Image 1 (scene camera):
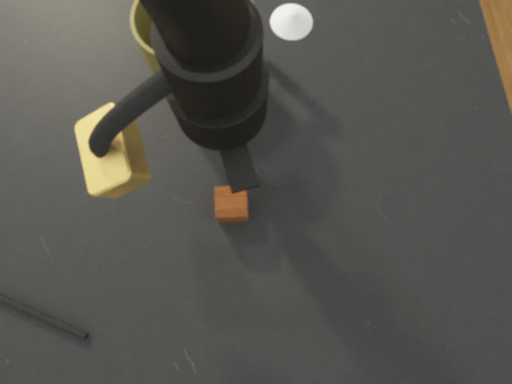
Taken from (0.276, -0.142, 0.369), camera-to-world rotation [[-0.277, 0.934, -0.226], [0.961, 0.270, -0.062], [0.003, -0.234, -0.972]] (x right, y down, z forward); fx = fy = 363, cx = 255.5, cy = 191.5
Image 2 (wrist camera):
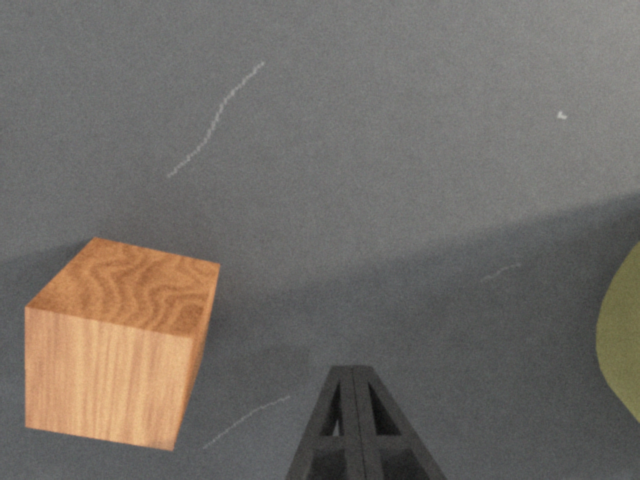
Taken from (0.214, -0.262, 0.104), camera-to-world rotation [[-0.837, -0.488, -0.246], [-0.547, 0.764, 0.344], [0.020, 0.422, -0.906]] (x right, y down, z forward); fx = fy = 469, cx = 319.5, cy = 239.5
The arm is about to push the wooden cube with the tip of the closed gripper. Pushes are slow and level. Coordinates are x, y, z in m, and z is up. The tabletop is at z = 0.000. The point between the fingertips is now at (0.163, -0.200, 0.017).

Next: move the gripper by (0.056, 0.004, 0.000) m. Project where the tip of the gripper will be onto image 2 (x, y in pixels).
(125, 291)

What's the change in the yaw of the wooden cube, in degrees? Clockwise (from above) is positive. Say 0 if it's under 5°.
-45

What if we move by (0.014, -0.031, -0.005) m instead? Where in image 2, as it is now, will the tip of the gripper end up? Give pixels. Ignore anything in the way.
(373, 251)

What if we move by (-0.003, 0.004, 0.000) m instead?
(351, 401)
